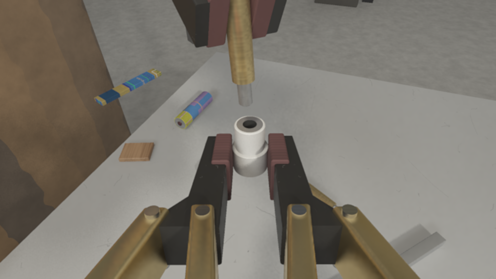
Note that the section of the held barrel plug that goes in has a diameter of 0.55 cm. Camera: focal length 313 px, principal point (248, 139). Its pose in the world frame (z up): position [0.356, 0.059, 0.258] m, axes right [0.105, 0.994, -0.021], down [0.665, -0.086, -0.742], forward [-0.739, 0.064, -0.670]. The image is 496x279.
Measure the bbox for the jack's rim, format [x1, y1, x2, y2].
[242, 120, 256, 128]
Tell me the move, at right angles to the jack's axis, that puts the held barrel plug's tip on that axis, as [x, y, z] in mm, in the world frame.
[-0.2, 1.4, 0.0]
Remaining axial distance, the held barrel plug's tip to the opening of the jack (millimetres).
10.3 mm
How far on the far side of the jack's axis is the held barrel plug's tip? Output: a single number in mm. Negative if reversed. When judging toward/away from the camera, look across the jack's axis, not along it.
-0.3
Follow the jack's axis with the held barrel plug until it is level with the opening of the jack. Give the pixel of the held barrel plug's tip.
(246, 124)
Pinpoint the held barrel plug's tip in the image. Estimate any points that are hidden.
(245, 104)
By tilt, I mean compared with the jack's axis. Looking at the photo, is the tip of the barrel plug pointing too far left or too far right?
It's pointing too far right.
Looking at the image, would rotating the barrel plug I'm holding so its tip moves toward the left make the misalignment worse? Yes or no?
No
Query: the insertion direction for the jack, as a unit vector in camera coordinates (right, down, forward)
[0.02, 0.77, 0.64]
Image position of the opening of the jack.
(249, 124)
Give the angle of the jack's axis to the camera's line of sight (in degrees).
52.8°
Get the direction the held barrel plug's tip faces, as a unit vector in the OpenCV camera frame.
[0.08, 0.78, 0.62]
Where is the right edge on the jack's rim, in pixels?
(256, 124)
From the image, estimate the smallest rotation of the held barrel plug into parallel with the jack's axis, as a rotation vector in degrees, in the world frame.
[-3, 2, 0]
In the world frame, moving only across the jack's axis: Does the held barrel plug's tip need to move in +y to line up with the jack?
Yes
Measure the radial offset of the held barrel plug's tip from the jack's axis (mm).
1.4 mm
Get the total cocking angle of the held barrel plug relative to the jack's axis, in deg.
3.7°
